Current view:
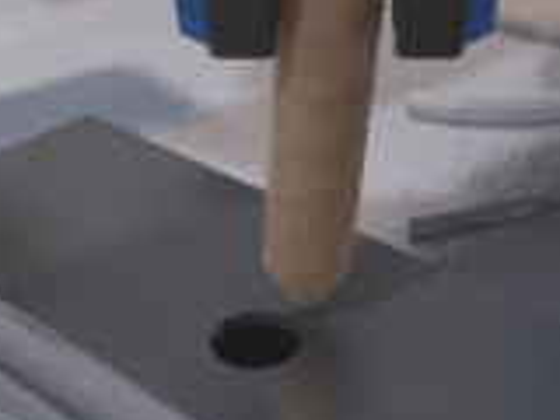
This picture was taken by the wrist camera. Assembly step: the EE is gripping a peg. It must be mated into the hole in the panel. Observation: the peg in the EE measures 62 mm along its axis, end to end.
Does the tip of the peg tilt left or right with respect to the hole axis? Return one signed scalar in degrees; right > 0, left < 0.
-5
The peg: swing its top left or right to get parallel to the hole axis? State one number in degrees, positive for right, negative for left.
-5
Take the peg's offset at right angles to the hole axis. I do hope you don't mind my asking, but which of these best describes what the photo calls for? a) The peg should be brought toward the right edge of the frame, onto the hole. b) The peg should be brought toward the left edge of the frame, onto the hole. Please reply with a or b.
b
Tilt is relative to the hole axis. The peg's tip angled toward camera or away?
away
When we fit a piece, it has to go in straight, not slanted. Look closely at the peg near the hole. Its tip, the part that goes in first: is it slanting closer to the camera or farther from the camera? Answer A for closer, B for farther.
B
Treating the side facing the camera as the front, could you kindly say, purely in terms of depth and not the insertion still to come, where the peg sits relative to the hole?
Behind it
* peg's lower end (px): (303, 300)
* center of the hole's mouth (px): (256, 339)
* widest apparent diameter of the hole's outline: 93 px
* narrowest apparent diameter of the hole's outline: 57 px
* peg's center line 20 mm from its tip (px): (316, 162)
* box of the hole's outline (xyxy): [210, 311, 302, 369]
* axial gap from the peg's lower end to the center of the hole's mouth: 1 mm
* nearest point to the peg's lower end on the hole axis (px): (256, 333)
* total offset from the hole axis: 9 mm
